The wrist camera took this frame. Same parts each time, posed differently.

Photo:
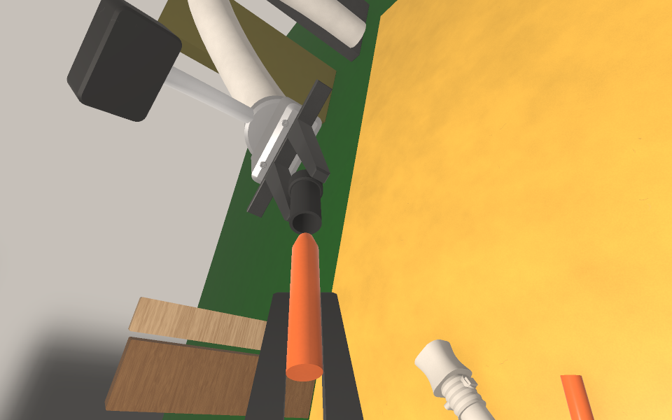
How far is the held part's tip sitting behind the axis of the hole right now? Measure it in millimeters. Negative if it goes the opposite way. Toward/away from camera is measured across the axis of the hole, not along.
0
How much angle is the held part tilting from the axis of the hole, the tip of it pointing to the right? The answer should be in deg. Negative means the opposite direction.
0.0
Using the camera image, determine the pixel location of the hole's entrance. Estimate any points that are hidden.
(305, 223)
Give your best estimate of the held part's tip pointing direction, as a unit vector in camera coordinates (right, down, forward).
[-0.07, -0.63, 0.78]

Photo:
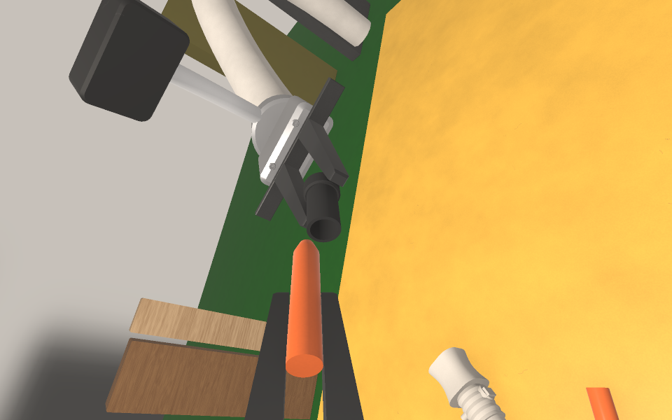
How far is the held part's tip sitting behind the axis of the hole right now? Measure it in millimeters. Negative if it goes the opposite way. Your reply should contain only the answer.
8
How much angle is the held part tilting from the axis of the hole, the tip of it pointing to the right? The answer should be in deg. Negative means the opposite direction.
0.3
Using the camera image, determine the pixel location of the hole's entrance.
(324, 229)
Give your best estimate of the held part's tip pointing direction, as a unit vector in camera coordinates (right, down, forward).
[-0.06, -0.52, 0.85]

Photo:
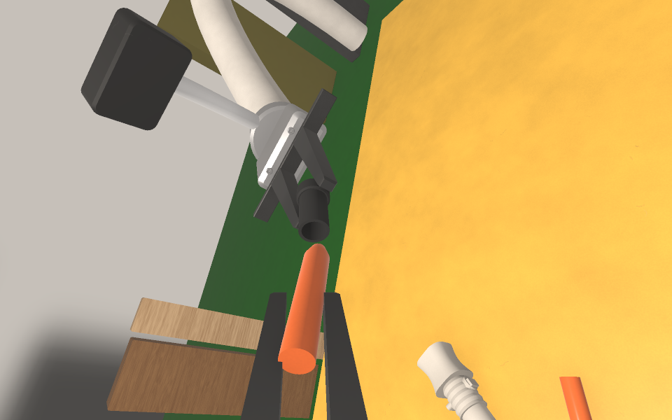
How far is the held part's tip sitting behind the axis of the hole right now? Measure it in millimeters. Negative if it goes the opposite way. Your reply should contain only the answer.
0
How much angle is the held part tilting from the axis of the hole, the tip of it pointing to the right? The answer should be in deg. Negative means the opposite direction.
7.4
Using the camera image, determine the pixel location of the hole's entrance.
(314, 231)
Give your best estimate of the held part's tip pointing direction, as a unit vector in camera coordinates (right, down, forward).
[0.06, -0.45, 0.89]

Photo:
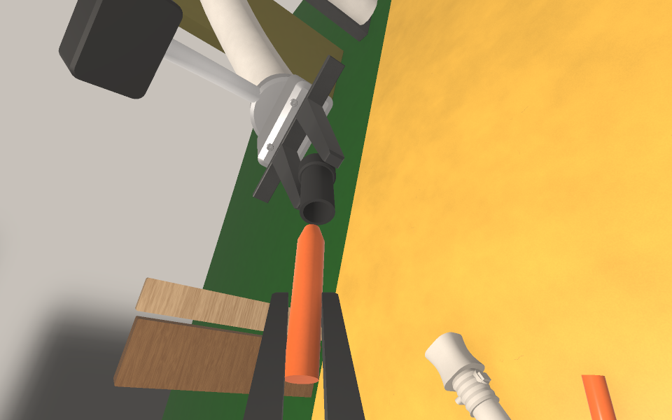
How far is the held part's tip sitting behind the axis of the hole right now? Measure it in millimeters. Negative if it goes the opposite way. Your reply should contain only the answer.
6
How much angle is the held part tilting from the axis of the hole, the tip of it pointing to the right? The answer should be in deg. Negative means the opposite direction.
3.1
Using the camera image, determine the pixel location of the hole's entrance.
(317, 212)
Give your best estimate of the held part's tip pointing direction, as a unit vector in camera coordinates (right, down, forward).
[0.01, -0.77, 0.64]

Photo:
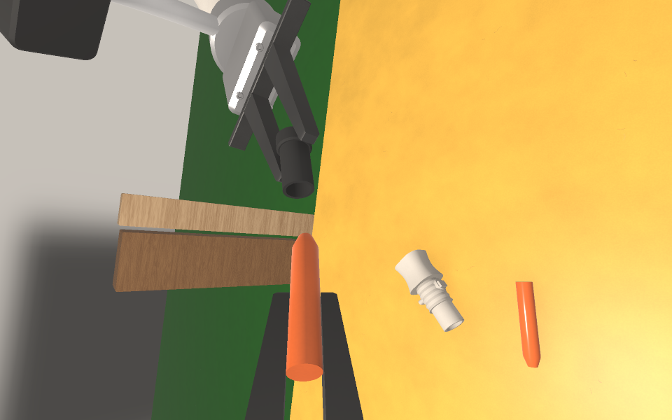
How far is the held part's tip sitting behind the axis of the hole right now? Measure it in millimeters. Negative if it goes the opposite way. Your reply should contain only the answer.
2
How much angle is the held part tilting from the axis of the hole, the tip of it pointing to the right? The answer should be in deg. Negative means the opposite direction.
4.5
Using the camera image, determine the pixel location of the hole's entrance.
(298, 190)
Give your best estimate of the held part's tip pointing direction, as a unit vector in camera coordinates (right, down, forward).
[-0.07, -0.63, 0.78]

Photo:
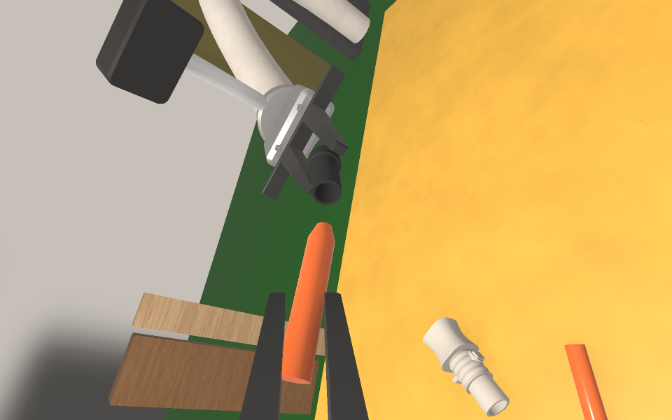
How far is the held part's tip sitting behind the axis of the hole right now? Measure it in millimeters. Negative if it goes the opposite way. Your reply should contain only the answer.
-3
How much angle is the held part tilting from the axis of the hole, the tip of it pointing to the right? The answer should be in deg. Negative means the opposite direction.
12.7
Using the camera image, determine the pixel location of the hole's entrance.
(326, 192)
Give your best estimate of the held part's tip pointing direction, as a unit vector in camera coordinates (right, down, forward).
[0.15, -0.81, 0.57]

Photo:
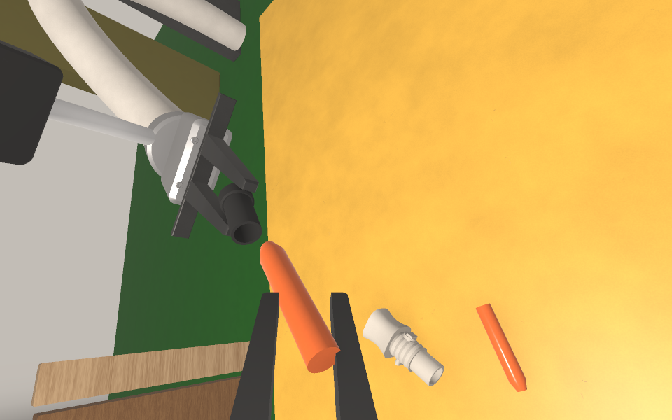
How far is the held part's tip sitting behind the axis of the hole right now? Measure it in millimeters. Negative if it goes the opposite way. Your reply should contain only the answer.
-7
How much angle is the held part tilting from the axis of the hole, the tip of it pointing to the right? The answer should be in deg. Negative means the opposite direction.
-4.1
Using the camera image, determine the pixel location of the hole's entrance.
(246, 233)
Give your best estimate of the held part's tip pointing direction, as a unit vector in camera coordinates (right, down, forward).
[-0.44, -0.50, 0.74]

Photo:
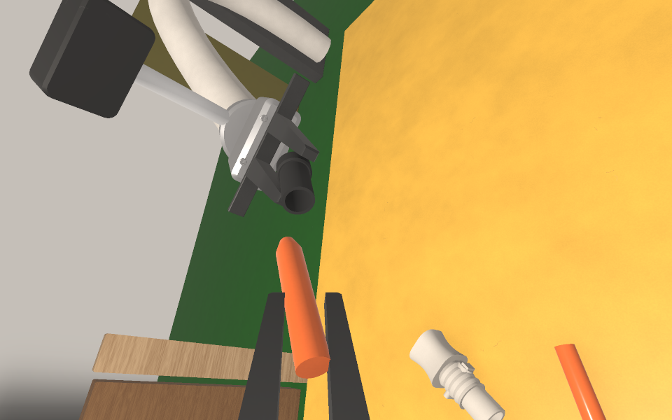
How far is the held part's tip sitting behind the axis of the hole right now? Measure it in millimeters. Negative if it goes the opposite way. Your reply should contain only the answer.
12
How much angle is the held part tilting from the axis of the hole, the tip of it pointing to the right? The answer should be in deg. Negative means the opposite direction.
-4.8
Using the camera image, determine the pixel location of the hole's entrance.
(298, 201)
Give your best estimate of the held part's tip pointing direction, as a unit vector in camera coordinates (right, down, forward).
[-0.25, -0.57, 0.79]
